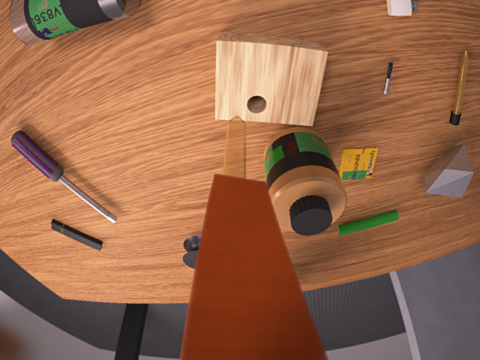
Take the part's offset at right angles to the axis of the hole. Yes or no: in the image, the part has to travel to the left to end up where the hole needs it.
No
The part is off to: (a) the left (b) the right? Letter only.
a
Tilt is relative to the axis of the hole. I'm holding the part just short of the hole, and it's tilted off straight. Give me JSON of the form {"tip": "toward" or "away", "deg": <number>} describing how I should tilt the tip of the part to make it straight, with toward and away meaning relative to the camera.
{"tip": "away", "deg": 3}
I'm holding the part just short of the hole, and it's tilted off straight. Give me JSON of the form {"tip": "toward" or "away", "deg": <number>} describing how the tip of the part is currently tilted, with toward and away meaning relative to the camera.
{"tip": "toward", "deg": 3}
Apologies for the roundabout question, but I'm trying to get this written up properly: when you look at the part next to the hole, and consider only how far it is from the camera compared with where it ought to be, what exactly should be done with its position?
Move it farther from the camera
